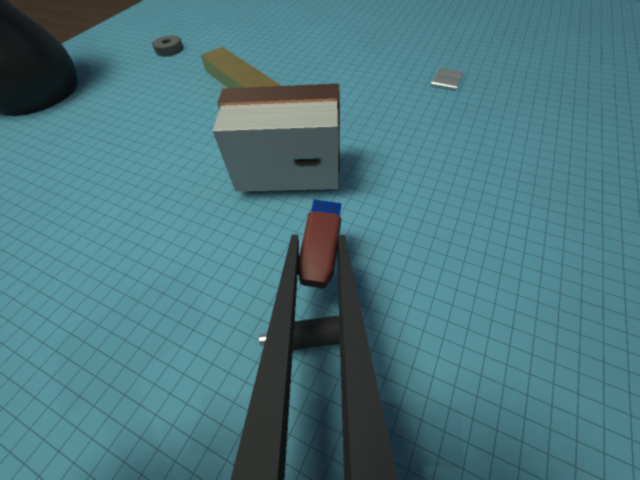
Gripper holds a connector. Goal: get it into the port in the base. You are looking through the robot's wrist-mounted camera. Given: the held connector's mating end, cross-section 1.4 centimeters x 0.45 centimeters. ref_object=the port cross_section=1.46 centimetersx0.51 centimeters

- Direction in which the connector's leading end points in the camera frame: [0.16, -0.85, 0.51]
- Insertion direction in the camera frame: [0.02, -0.82, 0.58]
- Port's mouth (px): (307, 162)
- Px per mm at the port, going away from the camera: 1.4
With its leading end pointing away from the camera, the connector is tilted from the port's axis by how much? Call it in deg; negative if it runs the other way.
-4
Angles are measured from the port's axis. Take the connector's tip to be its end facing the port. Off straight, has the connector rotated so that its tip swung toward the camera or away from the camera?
Toward the camera
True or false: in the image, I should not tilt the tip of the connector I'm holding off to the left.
False
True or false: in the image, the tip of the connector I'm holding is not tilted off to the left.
True
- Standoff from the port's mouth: 31.6 mm
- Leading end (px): (327, 203)
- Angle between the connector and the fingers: 15°
